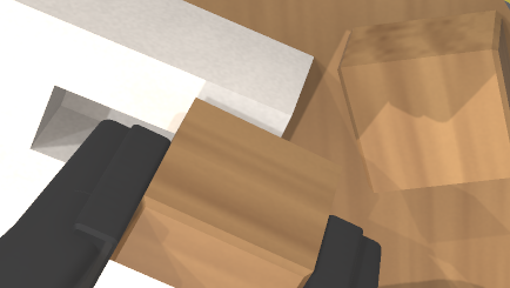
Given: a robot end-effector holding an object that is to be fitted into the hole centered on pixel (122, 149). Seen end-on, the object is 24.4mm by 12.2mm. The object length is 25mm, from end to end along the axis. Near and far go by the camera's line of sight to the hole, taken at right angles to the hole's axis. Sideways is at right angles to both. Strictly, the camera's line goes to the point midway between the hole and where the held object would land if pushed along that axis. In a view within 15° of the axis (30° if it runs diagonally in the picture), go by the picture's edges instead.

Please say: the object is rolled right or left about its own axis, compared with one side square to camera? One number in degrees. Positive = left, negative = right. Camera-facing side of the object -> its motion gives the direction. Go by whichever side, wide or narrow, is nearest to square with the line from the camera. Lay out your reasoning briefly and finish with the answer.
Across its leading end, its midline runs from (186, 125) to (320, 188)
Square to the camera, that would run from (182, 133) to (324, 182)
So it's rolled about 7° right
Answer: -7

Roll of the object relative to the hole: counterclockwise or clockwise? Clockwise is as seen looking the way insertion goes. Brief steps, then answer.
Across its leading end, its midline runs from (186, 125) to (320, 188)
Matched to the hole, that would run from (184, 129) to (322, 185)
So it's rolled about 4° clockwise
Answer: clockwise

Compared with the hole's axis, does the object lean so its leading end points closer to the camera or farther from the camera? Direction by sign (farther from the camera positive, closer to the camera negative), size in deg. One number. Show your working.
If it were straight, the object would be seen about 39° from end-on
It's seen about 38° from end-on
Its back end leans 39 - 38 = 1° closer to the camera, so its leading end points farther from the camera
Answer: 1
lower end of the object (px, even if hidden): (254, 157)
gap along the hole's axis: 1.4 mm
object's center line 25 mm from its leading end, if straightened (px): (208, 271)
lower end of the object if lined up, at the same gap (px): (119, 154)
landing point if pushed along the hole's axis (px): (256, 152)
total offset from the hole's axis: 20.7 mm
